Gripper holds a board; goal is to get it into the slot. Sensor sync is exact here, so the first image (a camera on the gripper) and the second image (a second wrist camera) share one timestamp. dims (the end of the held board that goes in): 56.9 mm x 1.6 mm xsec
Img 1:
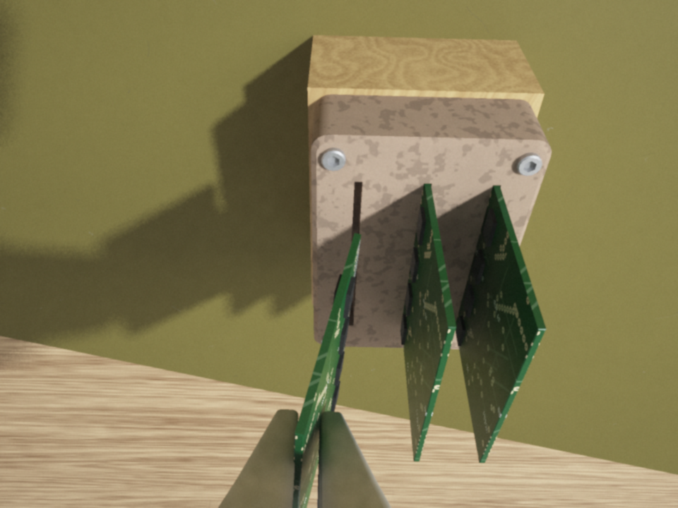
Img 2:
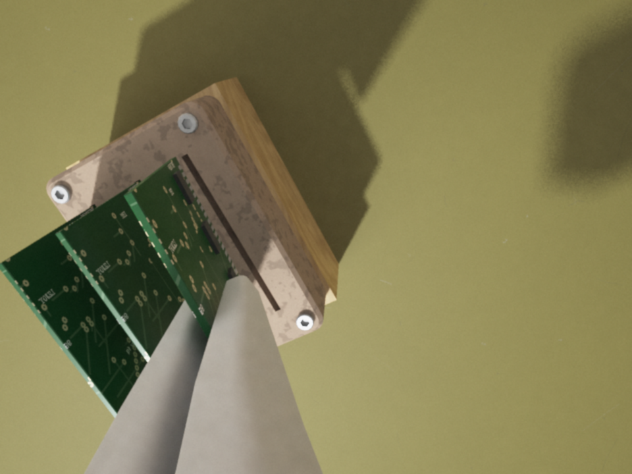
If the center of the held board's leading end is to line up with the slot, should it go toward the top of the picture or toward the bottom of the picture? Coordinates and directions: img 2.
Down
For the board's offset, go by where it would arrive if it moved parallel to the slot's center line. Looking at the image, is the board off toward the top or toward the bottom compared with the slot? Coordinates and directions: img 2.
It's off toward the top of the image.
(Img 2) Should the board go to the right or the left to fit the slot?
It should go to the left.
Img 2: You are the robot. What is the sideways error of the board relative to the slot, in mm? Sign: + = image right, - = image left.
+0.9 mm
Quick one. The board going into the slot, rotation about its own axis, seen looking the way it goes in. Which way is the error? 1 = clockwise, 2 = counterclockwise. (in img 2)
1
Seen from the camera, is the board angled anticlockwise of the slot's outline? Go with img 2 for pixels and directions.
No
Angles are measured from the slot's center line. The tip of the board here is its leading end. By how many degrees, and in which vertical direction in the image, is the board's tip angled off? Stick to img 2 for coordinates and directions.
5° down
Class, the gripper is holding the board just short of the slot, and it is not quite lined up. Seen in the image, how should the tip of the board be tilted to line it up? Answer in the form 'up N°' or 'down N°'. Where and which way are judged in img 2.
up 5°
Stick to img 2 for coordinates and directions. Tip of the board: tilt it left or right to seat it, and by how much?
Right by 11°
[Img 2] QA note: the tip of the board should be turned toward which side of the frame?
Right
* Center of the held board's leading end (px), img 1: [347, 311]
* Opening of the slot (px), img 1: [353, 262]
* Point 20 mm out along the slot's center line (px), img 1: [354, 317]
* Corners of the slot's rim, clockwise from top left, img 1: [354, 182], [362, 183], [353, 324], [347, 324]
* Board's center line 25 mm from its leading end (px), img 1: [325, 391]
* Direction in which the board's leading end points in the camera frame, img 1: [0.21, -0.67, 0.71]
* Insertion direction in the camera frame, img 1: [0.01, -0.70, 0.72]
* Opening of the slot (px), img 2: [233, 236]
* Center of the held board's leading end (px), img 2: [223, 250]
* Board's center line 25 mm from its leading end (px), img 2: [217, 281]
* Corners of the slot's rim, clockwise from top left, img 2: [182, 158], [187, 154], [280, 308], [274, 310]
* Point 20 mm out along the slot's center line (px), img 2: [217, 262]
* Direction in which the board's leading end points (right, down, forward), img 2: [-0.12, -0.26, 0.96]
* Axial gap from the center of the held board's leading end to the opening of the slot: 16.9 mm
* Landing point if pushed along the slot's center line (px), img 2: [236, 230]
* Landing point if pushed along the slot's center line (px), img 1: [347, 266]
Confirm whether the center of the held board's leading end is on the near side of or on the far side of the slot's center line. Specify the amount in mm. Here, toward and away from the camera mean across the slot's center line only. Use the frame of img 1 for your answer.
1.5 mm to the far side
